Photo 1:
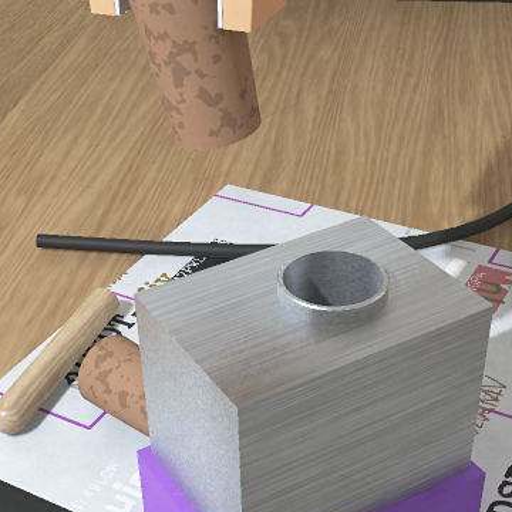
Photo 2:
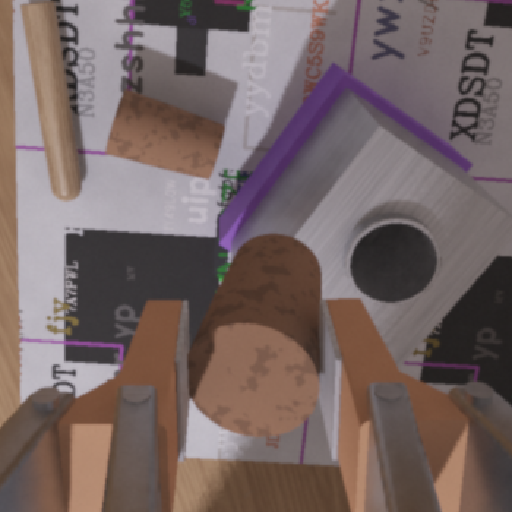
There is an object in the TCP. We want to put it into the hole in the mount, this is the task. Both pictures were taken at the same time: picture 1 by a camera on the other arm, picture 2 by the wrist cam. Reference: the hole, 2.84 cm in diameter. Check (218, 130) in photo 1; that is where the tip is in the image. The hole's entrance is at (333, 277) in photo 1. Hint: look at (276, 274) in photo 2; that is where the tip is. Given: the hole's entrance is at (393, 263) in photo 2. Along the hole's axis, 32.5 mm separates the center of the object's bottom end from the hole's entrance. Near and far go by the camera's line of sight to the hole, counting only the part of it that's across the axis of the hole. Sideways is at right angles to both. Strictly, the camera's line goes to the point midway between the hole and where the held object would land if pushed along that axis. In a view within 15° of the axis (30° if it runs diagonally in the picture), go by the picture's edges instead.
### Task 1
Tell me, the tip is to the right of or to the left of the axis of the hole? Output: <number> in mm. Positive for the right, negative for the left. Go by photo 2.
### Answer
-33.7

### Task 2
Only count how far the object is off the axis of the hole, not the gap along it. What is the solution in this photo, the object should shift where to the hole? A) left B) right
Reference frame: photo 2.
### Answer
B

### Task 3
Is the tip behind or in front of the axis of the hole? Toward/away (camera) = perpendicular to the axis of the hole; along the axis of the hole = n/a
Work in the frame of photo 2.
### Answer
In front

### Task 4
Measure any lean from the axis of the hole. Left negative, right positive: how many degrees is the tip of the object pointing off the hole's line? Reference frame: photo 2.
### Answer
11°

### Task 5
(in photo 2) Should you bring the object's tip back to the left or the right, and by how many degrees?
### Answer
The left, 11°
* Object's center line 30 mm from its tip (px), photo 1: (192, 28)
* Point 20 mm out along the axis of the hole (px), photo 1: (335, 215)
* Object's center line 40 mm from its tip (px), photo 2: (254, 366)
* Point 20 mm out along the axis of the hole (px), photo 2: (409, 293)
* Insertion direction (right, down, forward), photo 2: [-0.01, -0.30, 0.96]
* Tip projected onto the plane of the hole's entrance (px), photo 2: (269, 227)
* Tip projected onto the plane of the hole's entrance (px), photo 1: (223, 228)

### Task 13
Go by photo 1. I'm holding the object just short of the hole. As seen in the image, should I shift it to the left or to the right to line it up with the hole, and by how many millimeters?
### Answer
To the right, 32.0 mm

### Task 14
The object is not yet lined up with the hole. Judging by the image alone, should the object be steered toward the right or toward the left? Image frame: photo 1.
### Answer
Toward the right

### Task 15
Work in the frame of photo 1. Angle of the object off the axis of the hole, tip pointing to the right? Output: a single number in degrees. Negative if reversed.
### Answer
11

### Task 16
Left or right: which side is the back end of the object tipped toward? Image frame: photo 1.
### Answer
Left
